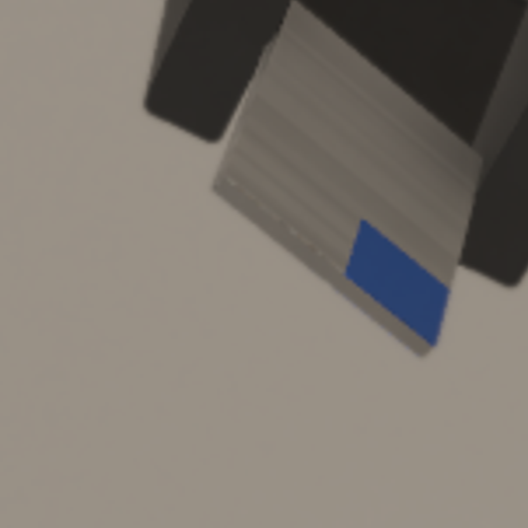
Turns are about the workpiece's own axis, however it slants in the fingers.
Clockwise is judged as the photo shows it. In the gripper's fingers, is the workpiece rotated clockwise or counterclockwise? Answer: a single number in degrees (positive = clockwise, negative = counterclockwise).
16

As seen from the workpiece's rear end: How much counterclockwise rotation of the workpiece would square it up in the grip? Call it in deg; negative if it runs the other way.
-16

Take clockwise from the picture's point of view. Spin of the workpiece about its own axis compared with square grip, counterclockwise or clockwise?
Clockwise
